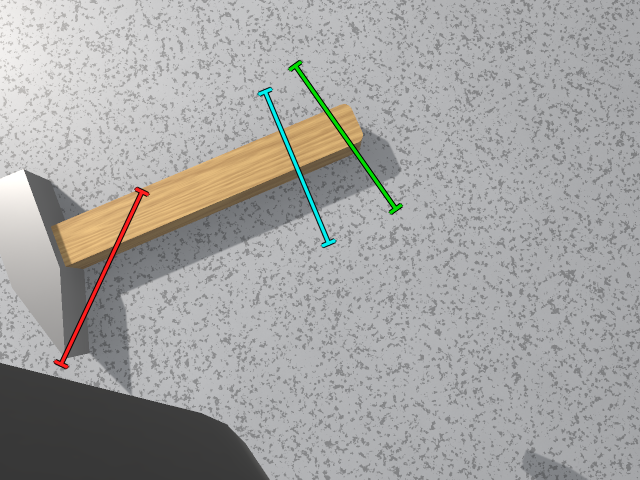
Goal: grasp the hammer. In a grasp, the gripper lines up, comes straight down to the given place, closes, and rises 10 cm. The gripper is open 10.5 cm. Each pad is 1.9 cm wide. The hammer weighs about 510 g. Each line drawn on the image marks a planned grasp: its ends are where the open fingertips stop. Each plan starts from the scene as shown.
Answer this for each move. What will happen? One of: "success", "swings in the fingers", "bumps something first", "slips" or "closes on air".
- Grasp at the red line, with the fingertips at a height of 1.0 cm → bumps something first
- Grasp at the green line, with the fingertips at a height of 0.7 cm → swings in the fingers
